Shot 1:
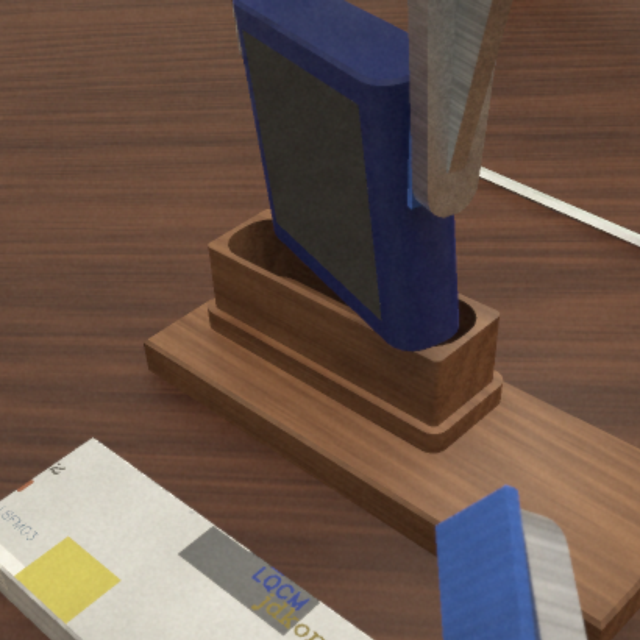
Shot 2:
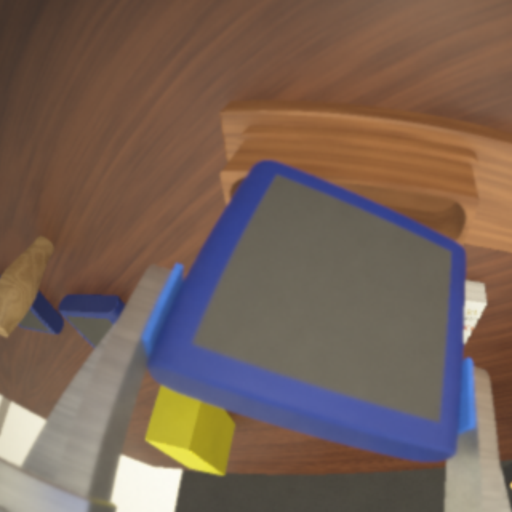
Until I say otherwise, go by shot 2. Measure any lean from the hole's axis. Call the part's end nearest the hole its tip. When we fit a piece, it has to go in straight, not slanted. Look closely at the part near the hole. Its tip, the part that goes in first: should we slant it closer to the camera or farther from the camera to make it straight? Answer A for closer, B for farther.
B

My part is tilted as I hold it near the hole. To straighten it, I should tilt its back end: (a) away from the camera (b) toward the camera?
b

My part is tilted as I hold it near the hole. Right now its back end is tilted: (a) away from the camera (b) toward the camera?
a

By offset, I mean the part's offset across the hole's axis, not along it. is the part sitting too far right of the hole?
yes

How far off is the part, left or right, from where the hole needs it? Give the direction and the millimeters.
4 mm right

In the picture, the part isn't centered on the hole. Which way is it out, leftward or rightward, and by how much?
Rightward, 4 mm

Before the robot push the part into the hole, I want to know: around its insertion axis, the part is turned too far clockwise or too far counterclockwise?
Too far clockwise

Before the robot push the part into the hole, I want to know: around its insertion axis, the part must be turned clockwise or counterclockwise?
Counterclockwise

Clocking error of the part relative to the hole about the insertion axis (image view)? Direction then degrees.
CW 19 deg

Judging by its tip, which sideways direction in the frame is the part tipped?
Right

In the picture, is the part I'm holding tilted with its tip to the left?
No

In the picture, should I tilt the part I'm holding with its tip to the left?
Yes
